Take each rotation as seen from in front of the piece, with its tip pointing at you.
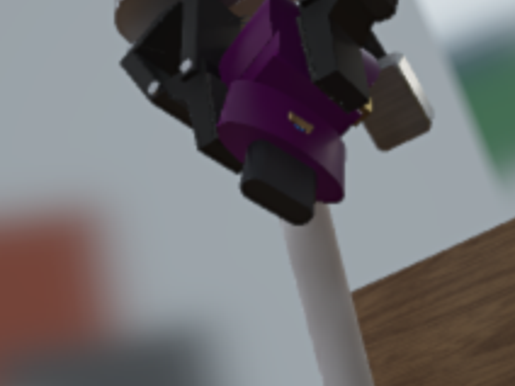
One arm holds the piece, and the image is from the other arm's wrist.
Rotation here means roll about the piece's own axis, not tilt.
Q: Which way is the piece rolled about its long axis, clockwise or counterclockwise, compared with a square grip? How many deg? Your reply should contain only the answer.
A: 20° counterclockwise
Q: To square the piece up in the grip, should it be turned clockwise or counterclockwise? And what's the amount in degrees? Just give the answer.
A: 20° clockwise
